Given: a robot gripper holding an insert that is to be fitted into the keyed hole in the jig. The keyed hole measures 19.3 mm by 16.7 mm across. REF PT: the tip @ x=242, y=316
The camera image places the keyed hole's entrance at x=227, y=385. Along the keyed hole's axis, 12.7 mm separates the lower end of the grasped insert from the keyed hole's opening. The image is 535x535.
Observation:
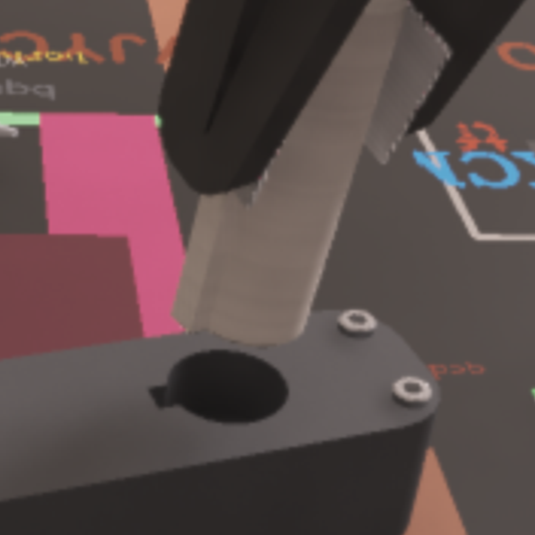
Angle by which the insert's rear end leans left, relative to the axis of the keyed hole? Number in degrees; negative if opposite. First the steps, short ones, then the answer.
Tip at x=242, y=316
20 mm back along its center line: x=281, y=179
If it were straight, that would be at x=259, y=181
The difference has a component of 21.9 px right
At about 8.22 px/mm, that's 21.9 / 8.22 = 2.7 mm
Its rear end leans asin(2.7 / 20) = 8° that way, so its tip points left
Answer: -8

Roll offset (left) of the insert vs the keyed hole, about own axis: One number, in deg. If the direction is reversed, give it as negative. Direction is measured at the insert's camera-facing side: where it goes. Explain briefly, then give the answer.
Across its tip, its midline runs from x=209, y=288 to x=276, y=345
Matched to the keyed hole, that would run from x=221, y=287 to x=263, y=347
So it's rolled about 16° right
Answer: -16

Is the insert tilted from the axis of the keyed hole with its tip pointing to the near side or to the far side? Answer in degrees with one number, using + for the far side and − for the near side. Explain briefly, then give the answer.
Tip at x=242, y=316
20 mm back along its center line: x=281, y=179
If it were straight, that would be at x=259, y=181
The difference has a component of 5.6 px to the far side
At about 3.98 px/mm, that's 5.6 / 3.98 = 1.4 mm
Its rear end leans asin(1.4 / 20) = 4° that way, so its tip points to the near side
Answer: -4

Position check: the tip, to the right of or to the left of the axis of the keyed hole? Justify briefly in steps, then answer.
Tip at x=242, y=316, keyed hole at x=227, y=385
Gap along the axis ≈ 12.7 mm
Pushed straight in, it lands at x=232, y=393
Its miss has a component of 5.3 px right
Scale that way ≈ 7.36 px/mm
Offset = 5.3 / 7.36 = 0.7 mm
Answer: right

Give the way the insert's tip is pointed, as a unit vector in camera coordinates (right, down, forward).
[-0.20, 0.80, 0.56]

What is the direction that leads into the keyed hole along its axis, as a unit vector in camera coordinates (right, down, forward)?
[-0.06, 0.79, 0.61]

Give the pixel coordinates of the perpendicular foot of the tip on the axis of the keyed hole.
x=237, y=308
